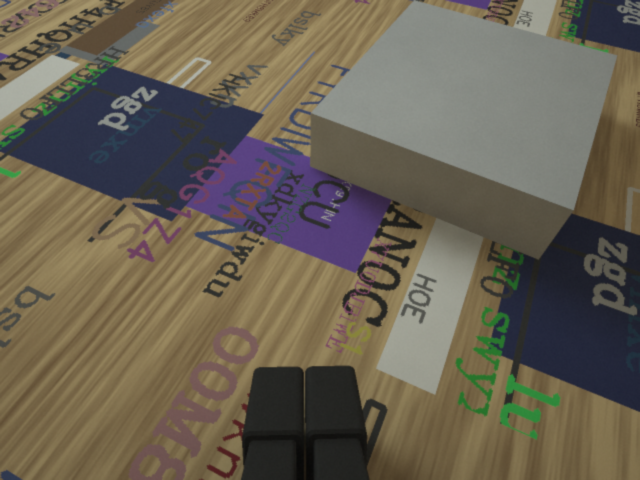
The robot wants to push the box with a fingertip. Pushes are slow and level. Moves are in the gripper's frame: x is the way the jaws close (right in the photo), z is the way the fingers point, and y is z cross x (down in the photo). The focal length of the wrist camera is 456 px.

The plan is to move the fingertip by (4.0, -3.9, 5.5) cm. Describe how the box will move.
It slides along with almost no turn.

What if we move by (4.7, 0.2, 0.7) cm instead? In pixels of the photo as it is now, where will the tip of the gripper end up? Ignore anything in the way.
(511, 379)

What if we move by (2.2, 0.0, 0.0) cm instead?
(412, 393)
